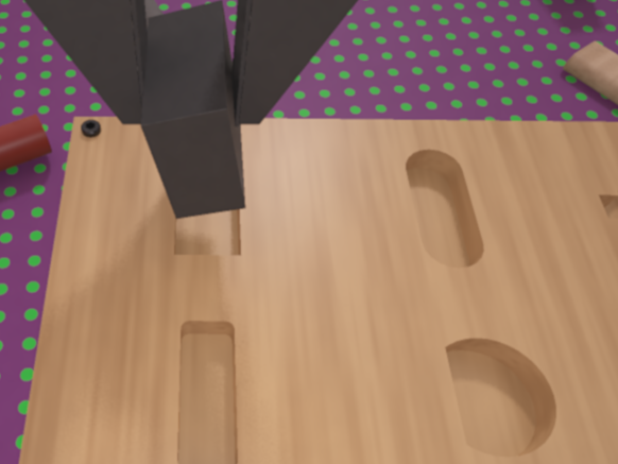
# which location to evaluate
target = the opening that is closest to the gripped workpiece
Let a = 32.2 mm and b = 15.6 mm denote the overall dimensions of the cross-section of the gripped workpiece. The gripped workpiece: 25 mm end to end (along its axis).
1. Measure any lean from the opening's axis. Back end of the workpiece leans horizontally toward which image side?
Left
